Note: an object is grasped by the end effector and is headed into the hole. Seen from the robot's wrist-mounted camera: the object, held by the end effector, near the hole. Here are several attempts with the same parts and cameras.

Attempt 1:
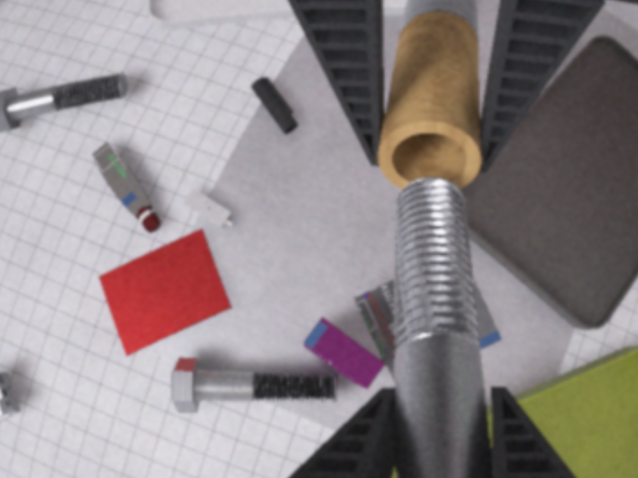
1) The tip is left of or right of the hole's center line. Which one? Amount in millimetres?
right, 1.1 mm
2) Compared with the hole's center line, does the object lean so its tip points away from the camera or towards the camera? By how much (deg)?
away, 7.4°

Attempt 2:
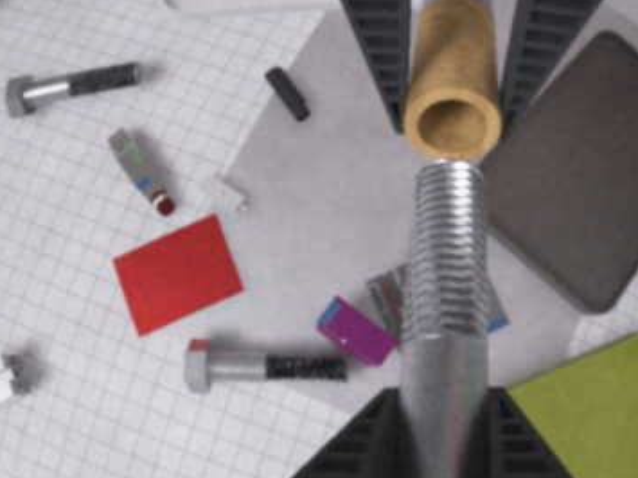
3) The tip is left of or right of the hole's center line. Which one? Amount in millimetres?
0.0 mm
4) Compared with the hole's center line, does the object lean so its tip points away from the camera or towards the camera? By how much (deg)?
0.0°

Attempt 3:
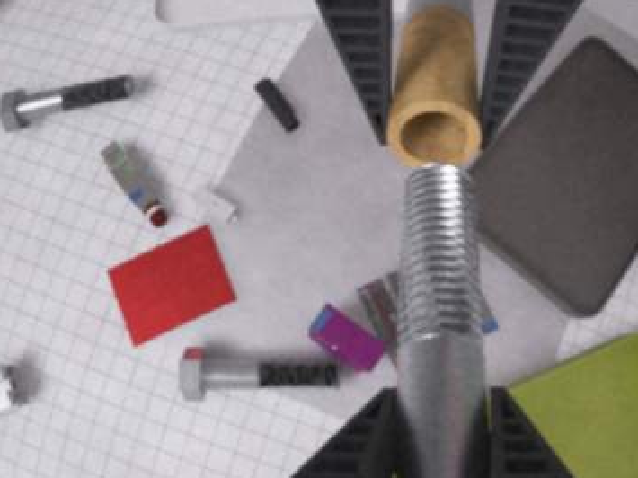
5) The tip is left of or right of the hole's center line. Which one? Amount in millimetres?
right, 2.1 mm
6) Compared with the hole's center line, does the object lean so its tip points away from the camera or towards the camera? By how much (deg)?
away, 0.9°

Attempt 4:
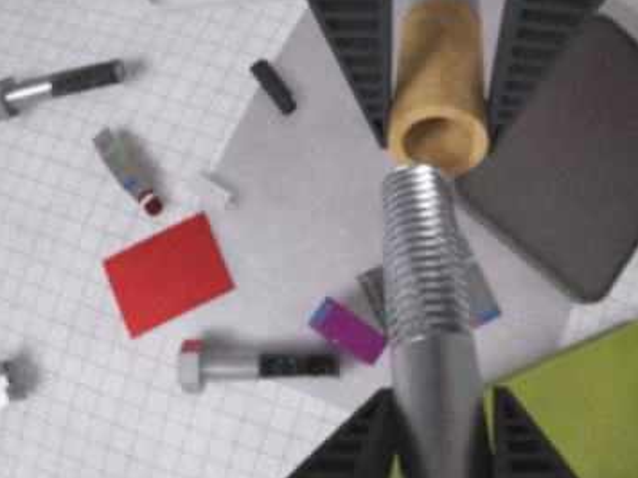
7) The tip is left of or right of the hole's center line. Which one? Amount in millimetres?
left, 5.9 mm
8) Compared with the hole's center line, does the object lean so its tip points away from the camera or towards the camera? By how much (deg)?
away, 4.6°

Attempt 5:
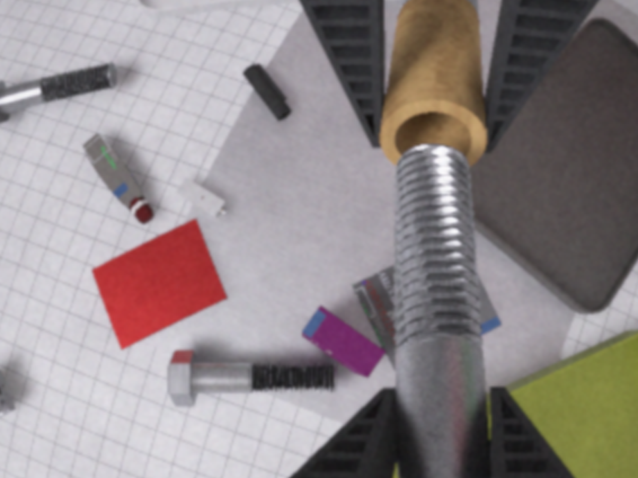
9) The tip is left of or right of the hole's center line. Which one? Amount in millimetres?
0.0 mm
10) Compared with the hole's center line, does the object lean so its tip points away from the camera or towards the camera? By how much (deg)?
towards, 3.9°
